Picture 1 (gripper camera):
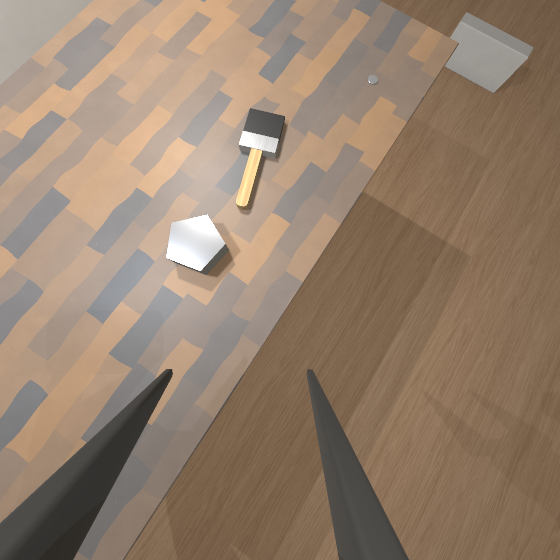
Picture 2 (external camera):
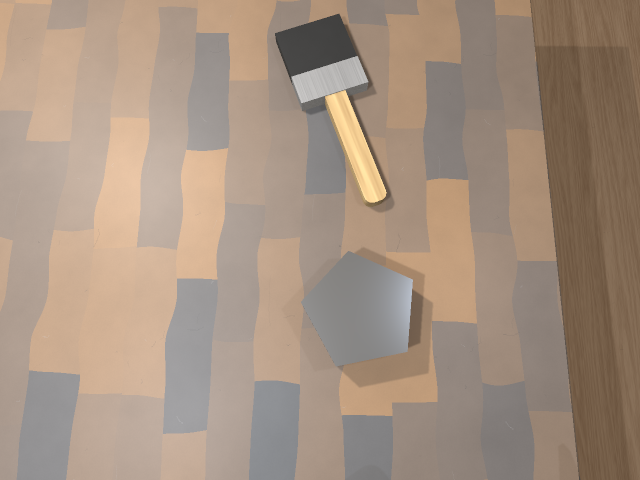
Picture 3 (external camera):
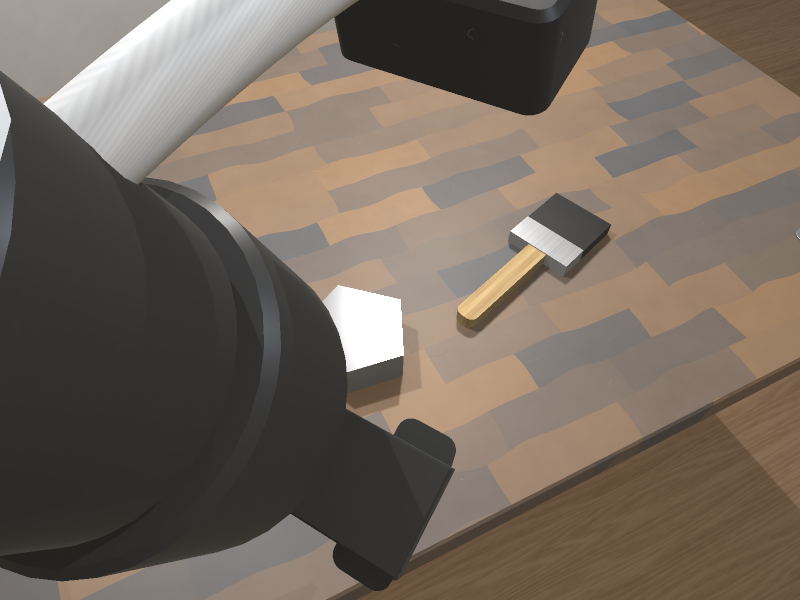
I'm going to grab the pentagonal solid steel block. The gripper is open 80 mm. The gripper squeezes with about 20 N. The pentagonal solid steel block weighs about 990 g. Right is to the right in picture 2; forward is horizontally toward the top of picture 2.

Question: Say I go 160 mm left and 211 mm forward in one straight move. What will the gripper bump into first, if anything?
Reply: Nothing
